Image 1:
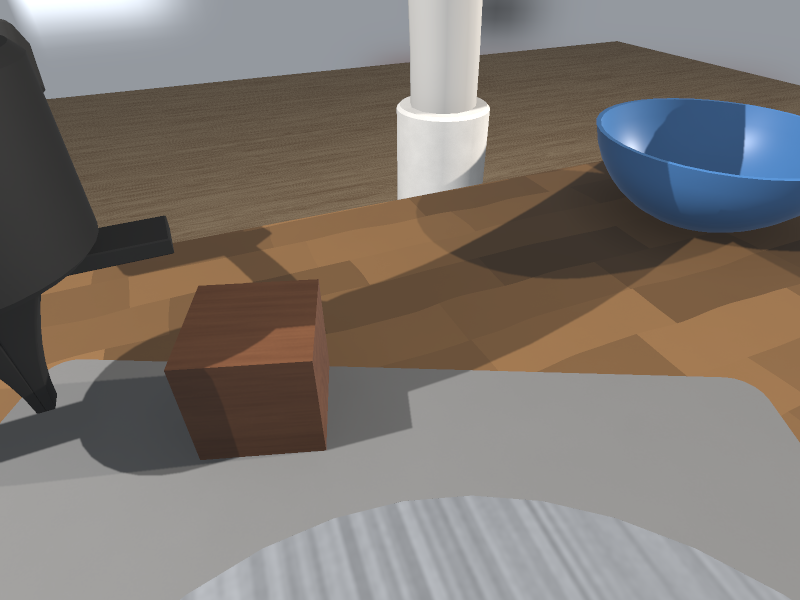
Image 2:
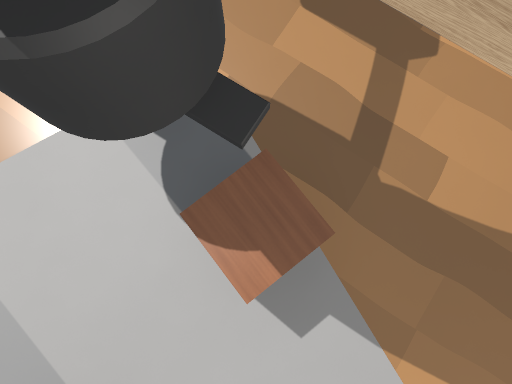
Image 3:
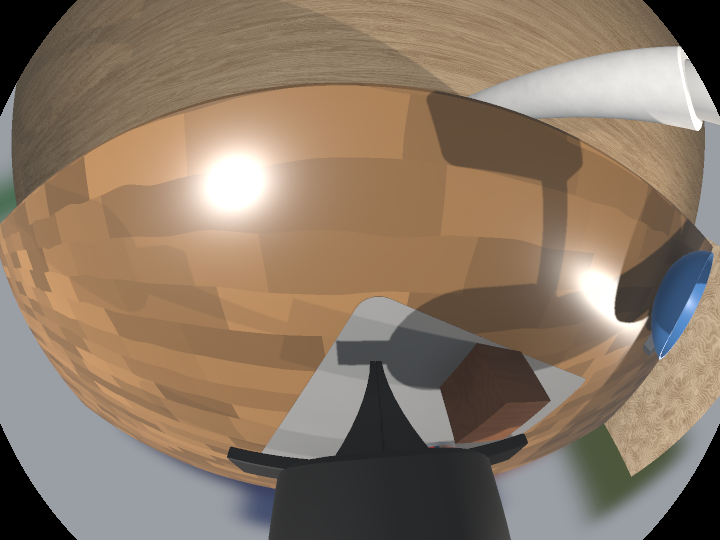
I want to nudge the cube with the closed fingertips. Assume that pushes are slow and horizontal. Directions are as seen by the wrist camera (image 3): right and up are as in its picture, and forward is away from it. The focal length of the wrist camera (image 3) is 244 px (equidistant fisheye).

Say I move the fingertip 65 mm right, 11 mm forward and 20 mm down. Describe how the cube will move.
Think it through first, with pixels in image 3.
The push goes from [375, 364] to [471, 379].
In image 3, it goes mostly right.
The center of mass is at [493, 395]. Projected to the push's height, it's at [486, 381].
The push's line passes through the center of mass.
Pushing right, through the center of mass, slides it with almost no turn.
Answer: It slides along with almost no turn.
